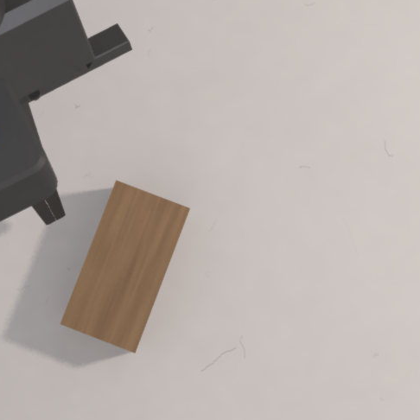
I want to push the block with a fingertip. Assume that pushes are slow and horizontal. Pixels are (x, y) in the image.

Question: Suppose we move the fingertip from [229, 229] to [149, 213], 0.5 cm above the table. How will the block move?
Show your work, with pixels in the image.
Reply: In the image, it goes mostly left.
The center of mass is at [125, 267].
The push's line passes above the center of mass.
Pushing left, above the center of mass, turns it counterclockwise.
Answer: It slides, and turns counterclockwise by about 30° (seen from above).
